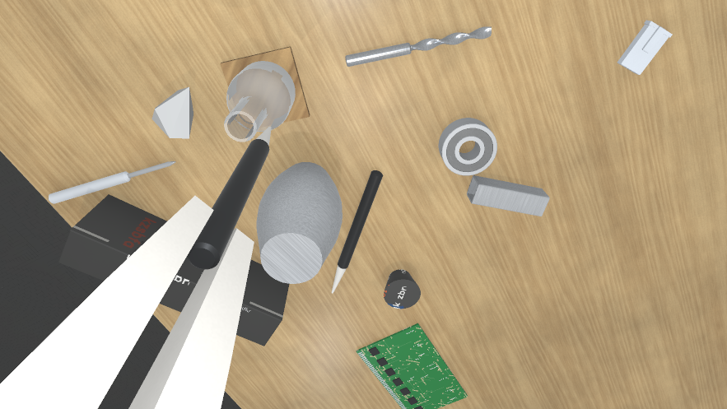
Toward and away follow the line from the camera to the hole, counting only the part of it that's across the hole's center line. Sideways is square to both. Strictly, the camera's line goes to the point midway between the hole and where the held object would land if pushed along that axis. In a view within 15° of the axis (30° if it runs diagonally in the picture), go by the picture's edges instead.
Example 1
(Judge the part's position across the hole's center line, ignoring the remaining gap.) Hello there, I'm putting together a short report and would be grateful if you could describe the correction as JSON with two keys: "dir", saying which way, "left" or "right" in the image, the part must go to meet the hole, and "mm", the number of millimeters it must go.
{"dir": "left", "mm": 11.5}
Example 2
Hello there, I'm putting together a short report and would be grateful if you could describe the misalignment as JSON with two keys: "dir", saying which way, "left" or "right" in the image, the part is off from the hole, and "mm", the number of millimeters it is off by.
{"dir": "right", "mm": 11.5}
